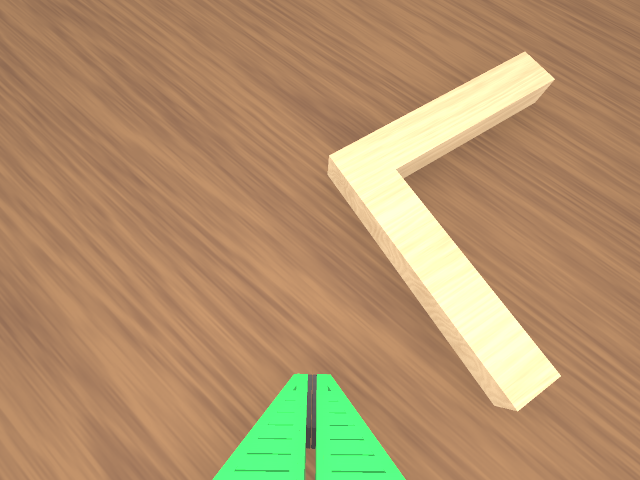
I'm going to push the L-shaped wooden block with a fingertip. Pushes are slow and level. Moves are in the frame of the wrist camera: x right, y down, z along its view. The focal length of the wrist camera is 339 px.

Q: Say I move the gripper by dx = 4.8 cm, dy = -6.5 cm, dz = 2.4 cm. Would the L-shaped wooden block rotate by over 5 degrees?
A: No.
